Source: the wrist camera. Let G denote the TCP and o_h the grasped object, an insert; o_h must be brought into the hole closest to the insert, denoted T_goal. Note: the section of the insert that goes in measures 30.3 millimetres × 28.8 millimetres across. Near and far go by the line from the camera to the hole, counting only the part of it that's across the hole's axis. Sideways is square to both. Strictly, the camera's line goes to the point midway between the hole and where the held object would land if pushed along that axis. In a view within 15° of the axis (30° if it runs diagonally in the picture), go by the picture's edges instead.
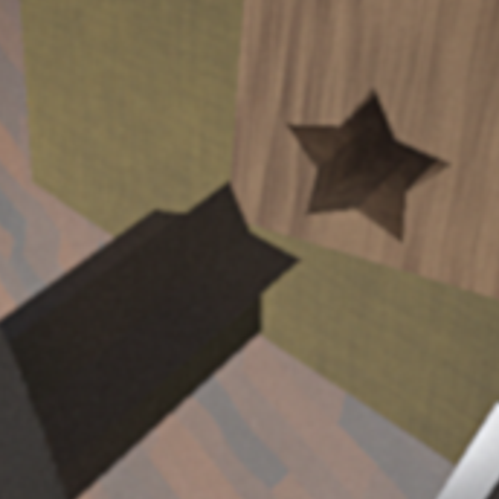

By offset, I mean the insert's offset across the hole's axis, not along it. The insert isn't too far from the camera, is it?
Yes, it is.
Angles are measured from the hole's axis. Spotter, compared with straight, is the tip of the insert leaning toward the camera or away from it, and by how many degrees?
Toward the camera, 1.5°
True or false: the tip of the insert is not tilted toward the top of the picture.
True
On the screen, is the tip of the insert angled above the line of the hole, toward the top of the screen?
No
